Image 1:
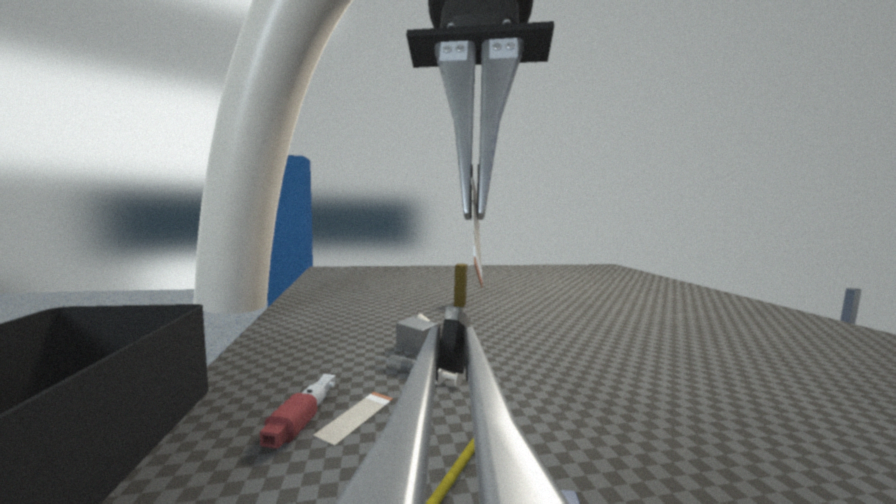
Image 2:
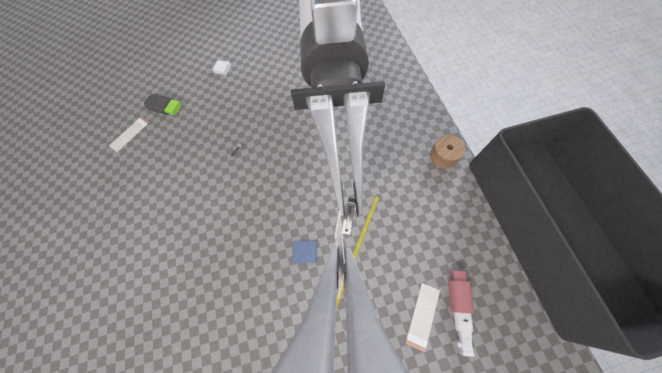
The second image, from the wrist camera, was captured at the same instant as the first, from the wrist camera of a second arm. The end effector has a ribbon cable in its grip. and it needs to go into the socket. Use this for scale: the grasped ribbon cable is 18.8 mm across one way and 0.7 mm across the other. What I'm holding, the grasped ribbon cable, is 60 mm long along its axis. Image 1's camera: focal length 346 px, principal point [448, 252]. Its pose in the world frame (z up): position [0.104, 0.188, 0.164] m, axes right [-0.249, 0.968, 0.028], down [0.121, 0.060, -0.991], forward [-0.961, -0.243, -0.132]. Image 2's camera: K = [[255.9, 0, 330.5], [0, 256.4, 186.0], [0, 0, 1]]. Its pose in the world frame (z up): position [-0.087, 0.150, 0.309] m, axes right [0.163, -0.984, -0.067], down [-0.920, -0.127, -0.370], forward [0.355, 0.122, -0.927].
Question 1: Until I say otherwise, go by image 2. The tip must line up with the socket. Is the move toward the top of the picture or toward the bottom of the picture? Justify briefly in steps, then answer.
Tip at [337, 219], socket at [348, 218]
Gap along the axis ≈ 16.5 mm
Pushed straight in, it lands at [339, 213]
Its miss has a component of 4.6 px toward the top of the picture
Scale that way ≈ 1.28 px/mm
Offset = 4.6 / 1.28 = 3.6 mm
Answer: Down

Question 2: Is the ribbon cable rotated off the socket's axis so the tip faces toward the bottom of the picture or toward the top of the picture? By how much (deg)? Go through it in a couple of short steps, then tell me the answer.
Tip at [337, 219]
50 mm back along its center line: [340, 269]
If it were straight, that would be at [326, 244]
The difference has a component of 26.5 px toward the bottom of the picture
At about 1.85 px/mm, that's 26.5 / 1.85 = 14.3 mm
Its back end leans asin(14.3 / 50) = 17° that way, so its tip points toward the top of the picture
Answer: Up, 17°

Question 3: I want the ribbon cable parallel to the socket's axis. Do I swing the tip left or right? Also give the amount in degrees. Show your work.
Tip at [337, 219]
50 mm back along its center line: [340, 269]
If it were straight, that would be at [326, 244]
The difference has a component of 14.1 px right
At about 1.92 px/mm, that's 14.1 / 1.92 = 7.3 mm
Its back end leans asin(7.3 / 50) = 8° that way, so its tip points left
Answer: Right, 8°

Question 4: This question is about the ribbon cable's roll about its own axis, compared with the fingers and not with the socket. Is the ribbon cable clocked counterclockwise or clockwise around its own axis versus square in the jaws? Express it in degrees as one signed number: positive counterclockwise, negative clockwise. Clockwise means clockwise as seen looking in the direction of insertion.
-9
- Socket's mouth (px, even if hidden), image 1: [458, 313]
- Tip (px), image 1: [478, 276]
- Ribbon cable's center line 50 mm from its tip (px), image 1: [475, 198]
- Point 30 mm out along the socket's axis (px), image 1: [467, 249]
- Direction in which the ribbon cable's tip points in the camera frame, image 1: [-0.02, 0.78, -0.62]
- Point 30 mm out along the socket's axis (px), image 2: [345, 230]
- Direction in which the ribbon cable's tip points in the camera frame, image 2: [-0.01, -0.41, 0.91]
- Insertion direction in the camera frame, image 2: [0.14, -0.13, 0.98]
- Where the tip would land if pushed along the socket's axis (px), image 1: [474, 313]
